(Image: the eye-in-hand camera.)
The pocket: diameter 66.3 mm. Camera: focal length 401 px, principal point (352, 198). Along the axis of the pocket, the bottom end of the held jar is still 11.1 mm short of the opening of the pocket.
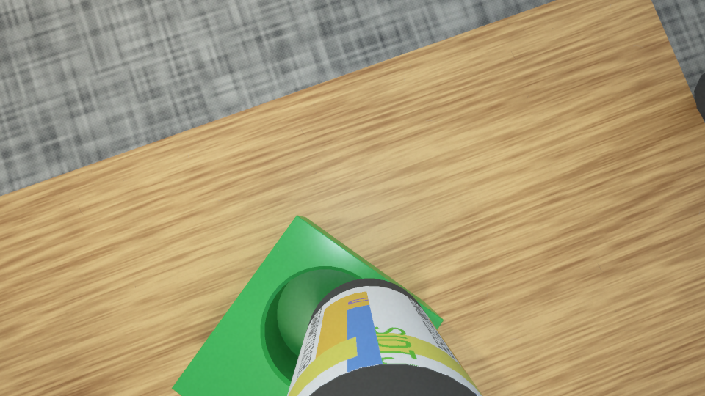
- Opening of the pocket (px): (324, 330)
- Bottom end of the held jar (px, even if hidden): (368, 339)
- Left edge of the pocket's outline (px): (263, 330)
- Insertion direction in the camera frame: [-0.02, 0.07, 1.00]
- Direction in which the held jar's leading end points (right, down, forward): [-0.02, 0.00, 1.00]
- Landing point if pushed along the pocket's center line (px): (367, 333)

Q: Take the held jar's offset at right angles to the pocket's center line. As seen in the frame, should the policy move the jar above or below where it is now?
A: Above

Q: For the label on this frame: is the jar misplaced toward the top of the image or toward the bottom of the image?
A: Bottom

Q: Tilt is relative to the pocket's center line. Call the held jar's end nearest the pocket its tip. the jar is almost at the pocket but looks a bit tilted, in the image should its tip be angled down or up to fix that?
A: its tip should be angled down.

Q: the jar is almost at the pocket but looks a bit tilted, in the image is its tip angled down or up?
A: its tip is angled up.

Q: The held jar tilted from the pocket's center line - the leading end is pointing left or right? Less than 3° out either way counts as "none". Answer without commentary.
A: none
